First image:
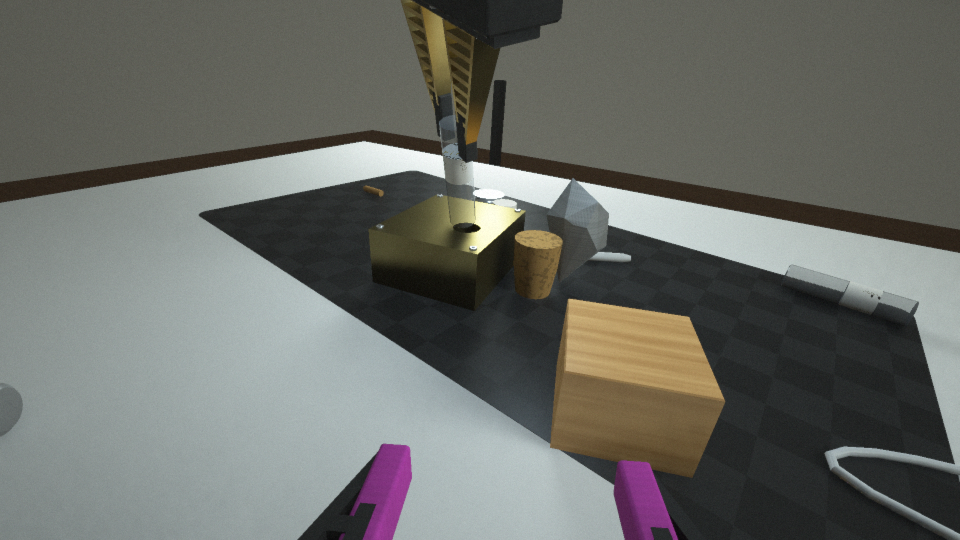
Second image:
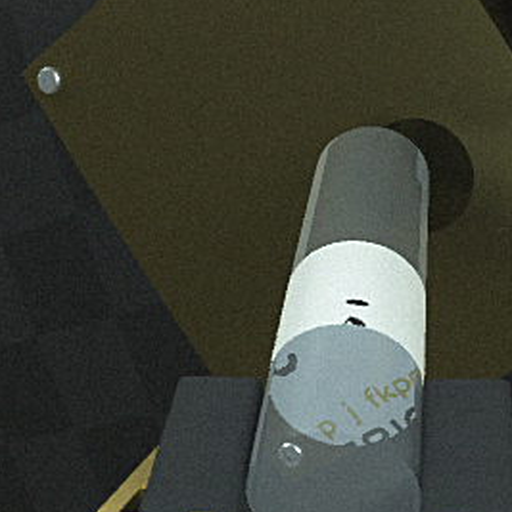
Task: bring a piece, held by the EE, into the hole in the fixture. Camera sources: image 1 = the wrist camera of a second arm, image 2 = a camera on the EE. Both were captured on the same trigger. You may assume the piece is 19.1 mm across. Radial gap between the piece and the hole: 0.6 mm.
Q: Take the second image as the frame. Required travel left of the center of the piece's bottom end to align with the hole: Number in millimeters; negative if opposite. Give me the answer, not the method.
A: -6.8

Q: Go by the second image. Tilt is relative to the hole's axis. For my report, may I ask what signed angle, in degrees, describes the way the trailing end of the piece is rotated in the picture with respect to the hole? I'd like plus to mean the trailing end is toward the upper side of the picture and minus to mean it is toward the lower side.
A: -15°

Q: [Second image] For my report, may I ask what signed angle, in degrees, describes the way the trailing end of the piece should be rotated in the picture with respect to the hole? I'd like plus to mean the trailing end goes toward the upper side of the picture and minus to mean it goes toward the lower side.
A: +15°

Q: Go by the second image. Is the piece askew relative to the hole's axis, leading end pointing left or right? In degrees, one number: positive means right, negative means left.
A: -14

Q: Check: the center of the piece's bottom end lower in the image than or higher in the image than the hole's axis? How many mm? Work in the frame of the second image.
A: Higher, 0.6 mm

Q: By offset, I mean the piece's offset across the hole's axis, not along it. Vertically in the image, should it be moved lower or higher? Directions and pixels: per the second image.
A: Lower
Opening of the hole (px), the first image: [467, 227]
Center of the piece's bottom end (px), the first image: [463, 220]
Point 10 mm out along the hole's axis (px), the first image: [467, 214]
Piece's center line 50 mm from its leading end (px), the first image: [458, 161]
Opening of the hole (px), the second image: [416, 176]
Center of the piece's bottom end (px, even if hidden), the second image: [372, 175]
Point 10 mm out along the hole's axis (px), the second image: [399, 189]
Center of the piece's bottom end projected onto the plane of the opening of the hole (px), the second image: [378, 171]
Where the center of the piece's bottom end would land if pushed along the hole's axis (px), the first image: [462, 224]
